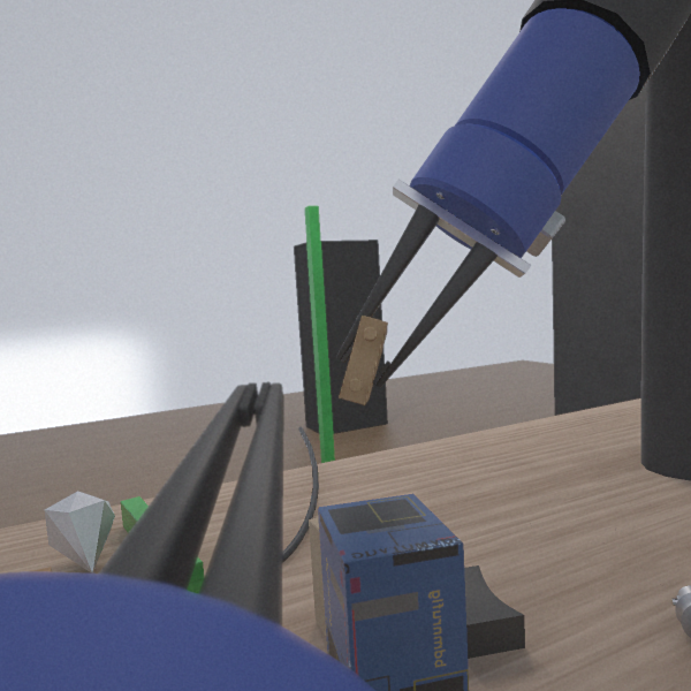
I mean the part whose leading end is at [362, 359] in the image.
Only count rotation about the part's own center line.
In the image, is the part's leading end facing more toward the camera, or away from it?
toward
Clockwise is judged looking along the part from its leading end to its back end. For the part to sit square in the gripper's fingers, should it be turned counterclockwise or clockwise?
clockwise
